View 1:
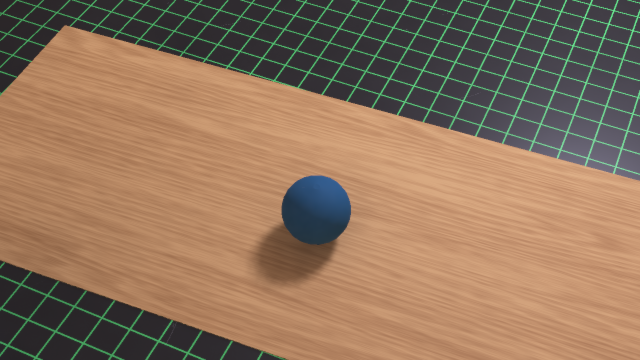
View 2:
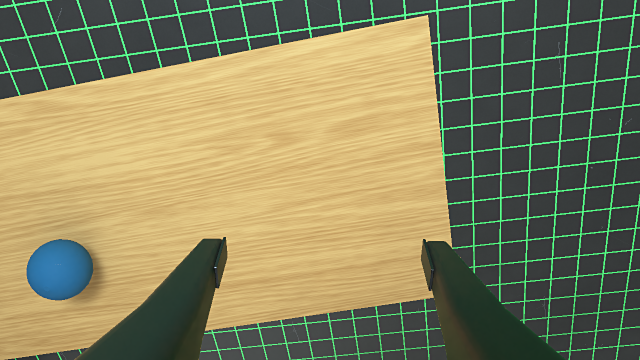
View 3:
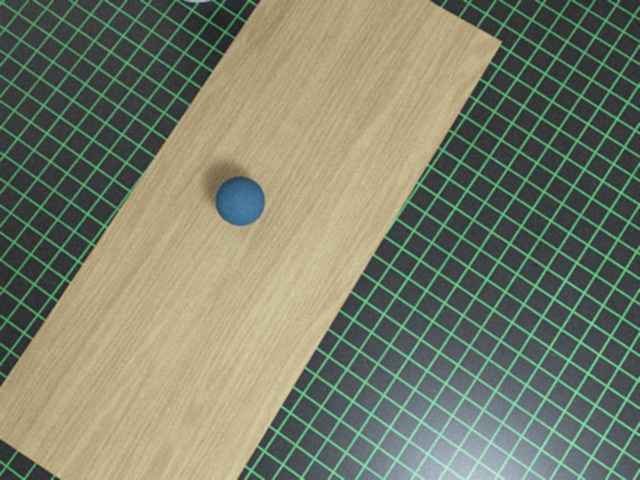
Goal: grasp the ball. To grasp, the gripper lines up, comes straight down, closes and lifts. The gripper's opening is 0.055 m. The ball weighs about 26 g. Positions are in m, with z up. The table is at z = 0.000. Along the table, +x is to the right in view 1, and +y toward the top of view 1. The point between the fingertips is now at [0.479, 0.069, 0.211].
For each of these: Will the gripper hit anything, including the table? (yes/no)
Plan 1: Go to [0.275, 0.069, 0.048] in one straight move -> no
